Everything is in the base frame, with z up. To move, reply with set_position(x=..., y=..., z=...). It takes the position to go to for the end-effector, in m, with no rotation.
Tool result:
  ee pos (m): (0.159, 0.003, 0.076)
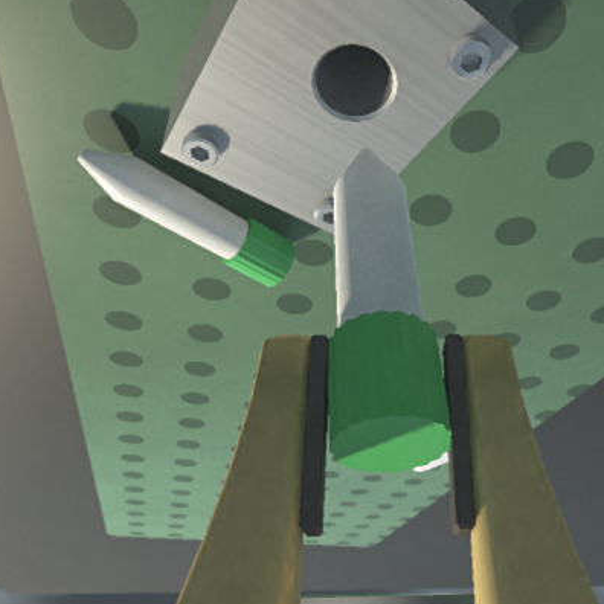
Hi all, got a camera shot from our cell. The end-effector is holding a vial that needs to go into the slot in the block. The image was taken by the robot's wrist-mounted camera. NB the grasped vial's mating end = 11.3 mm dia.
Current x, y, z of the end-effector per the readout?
(0.159, 0.003, 0.076)

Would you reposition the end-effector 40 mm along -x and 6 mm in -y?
set_position(x=0.119, y=-0.003, z=0.076)

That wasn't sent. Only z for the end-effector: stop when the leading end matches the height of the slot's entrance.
set_position(x=0.159, y=0.003, z=0.066)
